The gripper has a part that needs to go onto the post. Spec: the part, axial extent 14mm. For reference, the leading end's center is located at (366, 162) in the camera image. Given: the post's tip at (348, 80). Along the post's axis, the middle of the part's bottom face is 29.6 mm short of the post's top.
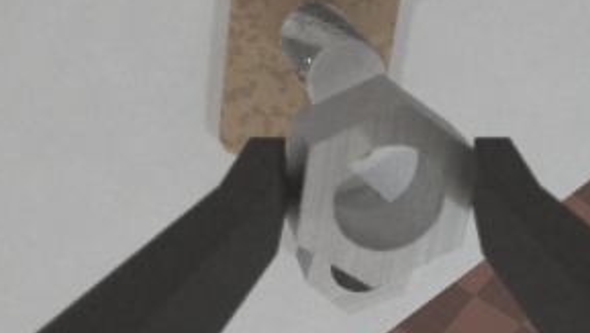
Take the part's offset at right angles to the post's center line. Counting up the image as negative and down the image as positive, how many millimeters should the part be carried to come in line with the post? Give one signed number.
-4 mm
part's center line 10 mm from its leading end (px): (383, 189)
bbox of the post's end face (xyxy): [310, 43, 386, 117]
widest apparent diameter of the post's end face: 77 px
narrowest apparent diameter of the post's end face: 71 px
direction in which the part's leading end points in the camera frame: [-0.26, -0.41, 0.87]
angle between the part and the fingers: 15°
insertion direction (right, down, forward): [-0.26, -0.41, 0.87]
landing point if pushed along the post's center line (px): (327, 100)
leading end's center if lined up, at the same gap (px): (392, 139)
